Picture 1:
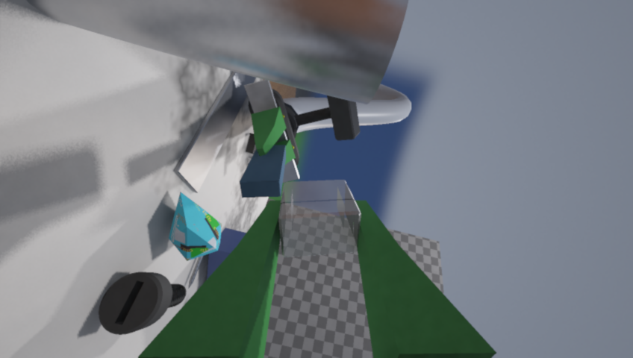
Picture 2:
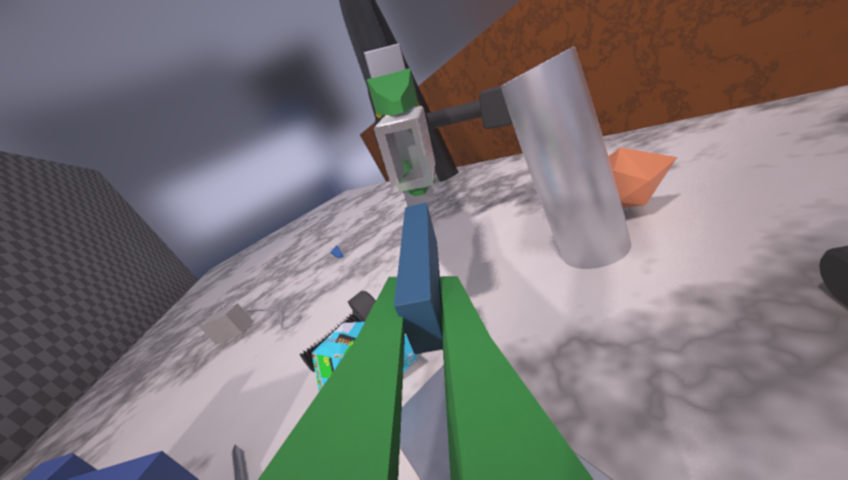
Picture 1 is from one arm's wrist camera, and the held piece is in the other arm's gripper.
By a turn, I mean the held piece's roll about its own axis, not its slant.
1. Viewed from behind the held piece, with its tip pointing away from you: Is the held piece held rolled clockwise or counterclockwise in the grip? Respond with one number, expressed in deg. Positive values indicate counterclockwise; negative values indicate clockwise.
14
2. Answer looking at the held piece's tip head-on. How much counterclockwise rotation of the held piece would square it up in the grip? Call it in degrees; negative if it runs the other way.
14
